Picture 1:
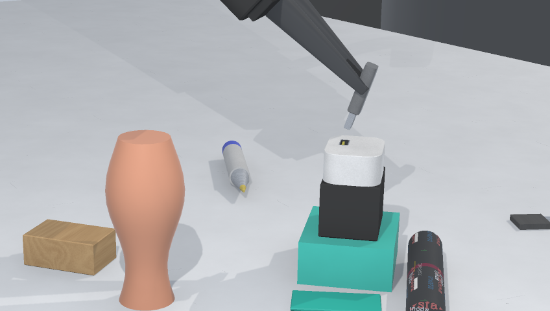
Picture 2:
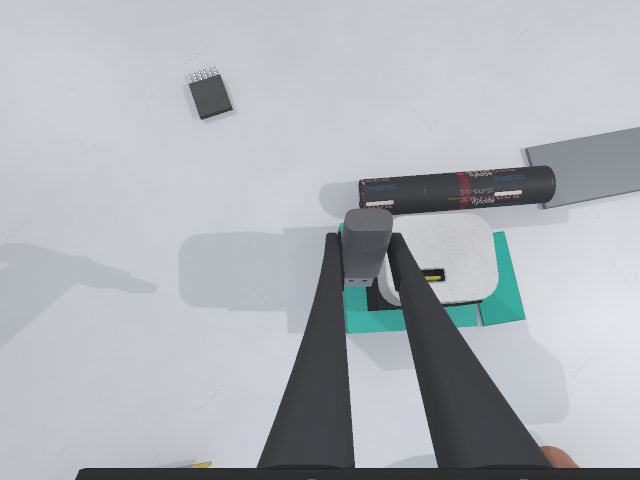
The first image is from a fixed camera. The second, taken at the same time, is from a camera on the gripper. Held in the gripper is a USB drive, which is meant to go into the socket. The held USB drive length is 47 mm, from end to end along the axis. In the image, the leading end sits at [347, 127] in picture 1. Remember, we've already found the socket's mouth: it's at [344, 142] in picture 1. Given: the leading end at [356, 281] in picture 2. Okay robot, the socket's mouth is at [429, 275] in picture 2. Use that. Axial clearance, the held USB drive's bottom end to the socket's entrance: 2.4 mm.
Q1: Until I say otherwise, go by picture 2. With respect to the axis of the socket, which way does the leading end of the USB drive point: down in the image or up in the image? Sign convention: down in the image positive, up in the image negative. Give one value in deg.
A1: 18.2
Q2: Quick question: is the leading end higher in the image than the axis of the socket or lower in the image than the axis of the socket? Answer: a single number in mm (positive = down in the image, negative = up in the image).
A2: 2.7
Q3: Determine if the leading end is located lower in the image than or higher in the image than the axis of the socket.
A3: Lower
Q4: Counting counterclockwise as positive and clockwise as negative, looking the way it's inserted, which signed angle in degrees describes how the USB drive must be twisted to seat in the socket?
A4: 3.5°
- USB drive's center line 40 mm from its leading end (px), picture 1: [368, 74]
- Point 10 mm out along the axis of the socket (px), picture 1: [345, 127]
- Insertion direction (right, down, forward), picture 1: [-0.02, 0.96, 0.29]
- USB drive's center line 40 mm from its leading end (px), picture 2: [366, 230]
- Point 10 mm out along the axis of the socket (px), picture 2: [436, 272]
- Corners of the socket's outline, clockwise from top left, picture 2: [413, 270], [443, 268], [445, 281], [415, 282]
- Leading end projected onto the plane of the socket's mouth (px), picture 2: [355, 282]
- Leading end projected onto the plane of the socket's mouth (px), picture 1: [347, 130]
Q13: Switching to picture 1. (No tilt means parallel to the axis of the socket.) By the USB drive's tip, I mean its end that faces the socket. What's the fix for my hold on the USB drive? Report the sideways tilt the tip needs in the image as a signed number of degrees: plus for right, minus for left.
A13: 18.2°
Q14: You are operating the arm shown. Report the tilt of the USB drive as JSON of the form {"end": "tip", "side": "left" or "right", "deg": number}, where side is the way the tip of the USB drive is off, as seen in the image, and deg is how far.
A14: {"end": "tip", "side": "left", "deg": 18.2}
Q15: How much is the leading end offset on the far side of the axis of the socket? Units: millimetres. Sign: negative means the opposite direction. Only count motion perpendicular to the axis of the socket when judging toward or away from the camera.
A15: 30.9
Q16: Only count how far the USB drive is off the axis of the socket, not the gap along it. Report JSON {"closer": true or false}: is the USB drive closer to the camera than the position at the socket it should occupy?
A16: {"closer": false}
